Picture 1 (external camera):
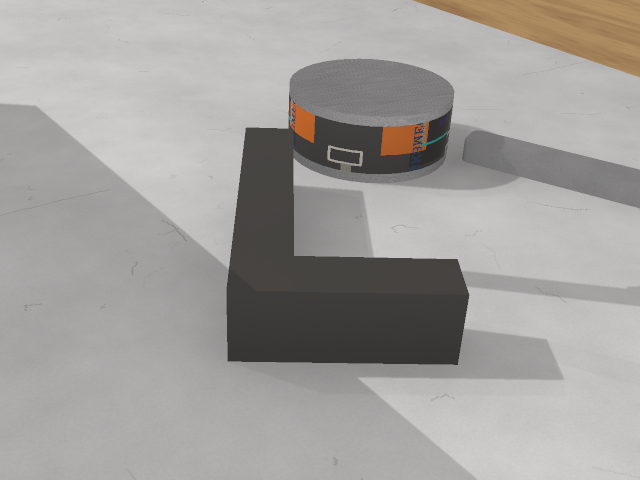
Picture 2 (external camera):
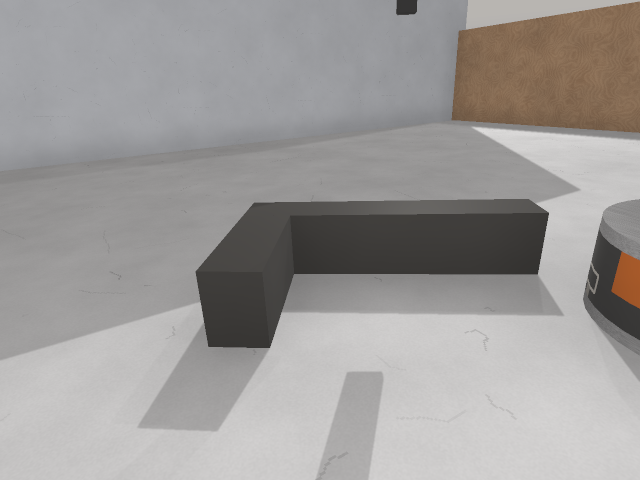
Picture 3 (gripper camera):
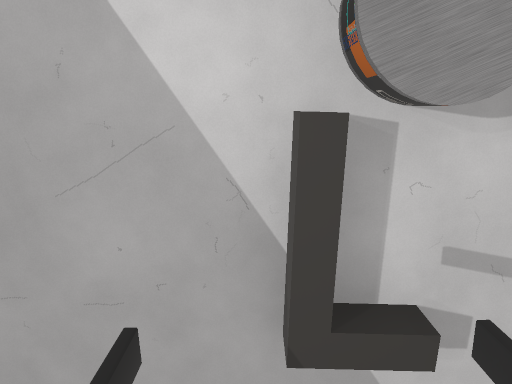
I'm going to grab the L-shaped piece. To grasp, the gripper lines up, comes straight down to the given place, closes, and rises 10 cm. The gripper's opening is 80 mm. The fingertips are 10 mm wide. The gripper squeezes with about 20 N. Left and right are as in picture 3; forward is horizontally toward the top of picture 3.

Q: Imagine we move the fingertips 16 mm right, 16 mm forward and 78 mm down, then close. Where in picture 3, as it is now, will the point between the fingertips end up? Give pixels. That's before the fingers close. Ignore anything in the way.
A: [319, 197]

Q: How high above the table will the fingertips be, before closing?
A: 38 mm

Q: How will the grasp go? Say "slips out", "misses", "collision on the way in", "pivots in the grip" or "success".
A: misses

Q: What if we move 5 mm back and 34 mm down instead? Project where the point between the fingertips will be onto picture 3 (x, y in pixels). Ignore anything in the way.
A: [291, 287]

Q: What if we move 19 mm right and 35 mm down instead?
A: [347, 274]

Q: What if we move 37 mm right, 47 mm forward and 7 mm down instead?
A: [467, 141]

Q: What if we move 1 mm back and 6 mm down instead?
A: [302, 327]
